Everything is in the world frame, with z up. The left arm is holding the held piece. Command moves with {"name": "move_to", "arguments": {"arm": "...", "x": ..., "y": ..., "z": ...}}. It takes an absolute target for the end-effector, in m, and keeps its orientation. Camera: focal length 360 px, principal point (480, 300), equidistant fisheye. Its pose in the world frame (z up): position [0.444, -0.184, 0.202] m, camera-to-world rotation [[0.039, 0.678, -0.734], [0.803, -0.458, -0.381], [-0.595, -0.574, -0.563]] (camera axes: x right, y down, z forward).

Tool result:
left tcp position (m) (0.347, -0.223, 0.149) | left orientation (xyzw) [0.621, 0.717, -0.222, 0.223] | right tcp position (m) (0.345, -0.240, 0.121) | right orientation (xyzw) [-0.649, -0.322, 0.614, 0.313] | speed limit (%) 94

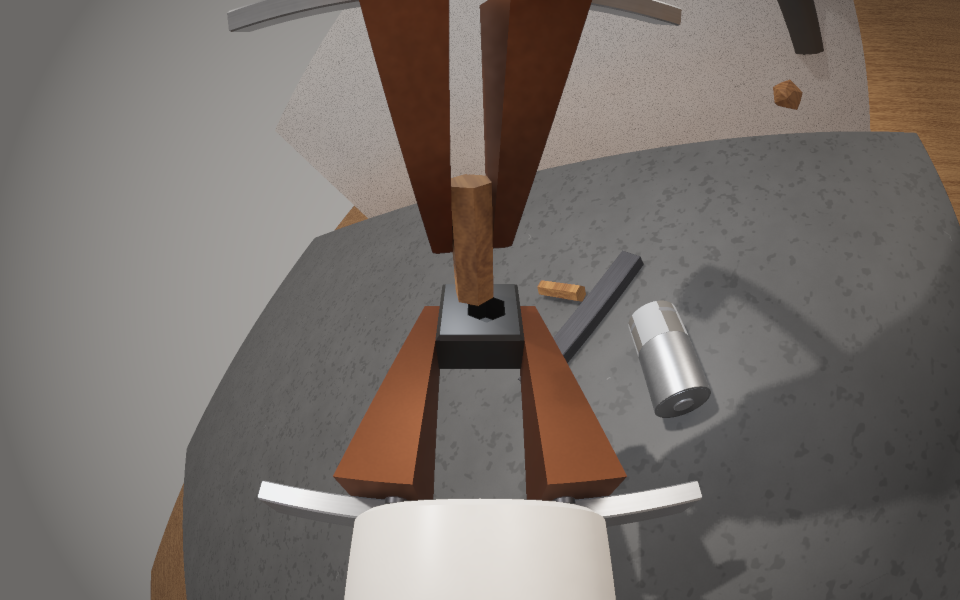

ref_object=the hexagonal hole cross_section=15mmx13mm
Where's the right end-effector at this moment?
(0.345, -0.240, 0.121)
